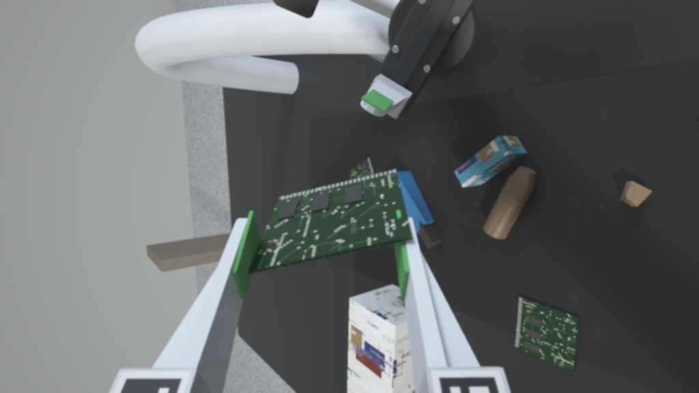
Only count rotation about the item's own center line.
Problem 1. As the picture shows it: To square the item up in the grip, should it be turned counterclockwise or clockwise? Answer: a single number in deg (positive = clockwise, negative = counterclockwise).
+15

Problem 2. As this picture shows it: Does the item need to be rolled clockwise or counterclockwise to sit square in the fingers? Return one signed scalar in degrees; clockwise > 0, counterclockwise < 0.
+15

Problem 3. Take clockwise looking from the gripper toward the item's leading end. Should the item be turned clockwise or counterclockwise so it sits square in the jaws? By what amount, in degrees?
15 degrees clockwise

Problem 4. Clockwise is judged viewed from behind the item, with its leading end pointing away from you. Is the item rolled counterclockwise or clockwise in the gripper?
counterclockwise

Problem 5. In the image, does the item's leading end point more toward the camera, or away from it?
away
